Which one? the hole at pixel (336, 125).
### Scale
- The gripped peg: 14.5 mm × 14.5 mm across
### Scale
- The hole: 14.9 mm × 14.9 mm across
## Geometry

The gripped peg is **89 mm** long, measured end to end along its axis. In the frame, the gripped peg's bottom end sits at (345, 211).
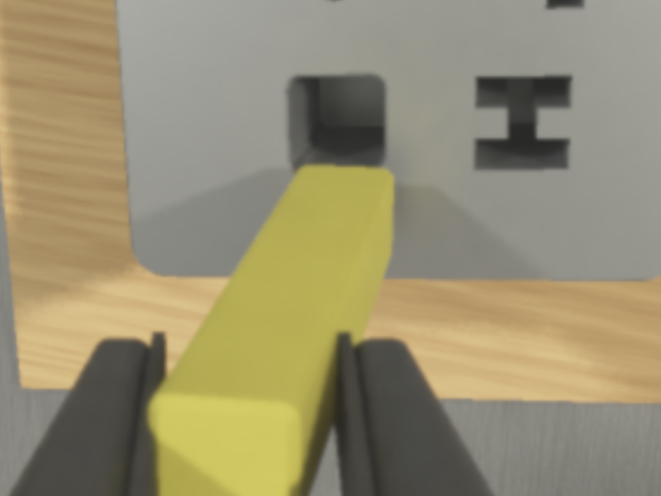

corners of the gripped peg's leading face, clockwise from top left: (304, 170), (387, 173), (385, 253), (304, 249)
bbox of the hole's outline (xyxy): [287, 75, 385, 173]
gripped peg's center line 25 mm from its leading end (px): (321, 263)
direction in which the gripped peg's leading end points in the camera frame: [0.20, -0.37, 0.91]
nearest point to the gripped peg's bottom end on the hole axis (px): (329, 136)
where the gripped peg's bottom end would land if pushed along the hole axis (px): (351, 198)
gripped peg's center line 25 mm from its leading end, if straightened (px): (326, 255)

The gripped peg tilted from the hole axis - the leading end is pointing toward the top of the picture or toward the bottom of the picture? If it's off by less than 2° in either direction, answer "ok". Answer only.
up

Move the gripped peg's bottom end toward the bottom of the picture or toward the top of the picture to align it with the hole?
up

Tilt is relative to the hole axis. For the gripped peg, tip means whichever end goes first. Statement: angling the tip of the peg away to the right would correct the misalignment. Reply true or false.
false

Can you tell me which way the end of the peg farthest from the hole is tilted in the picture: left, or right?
Left

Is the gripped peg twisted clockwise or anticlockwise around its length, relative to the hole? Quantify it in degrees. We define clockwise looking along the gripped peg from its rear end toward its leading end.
2° clockwise
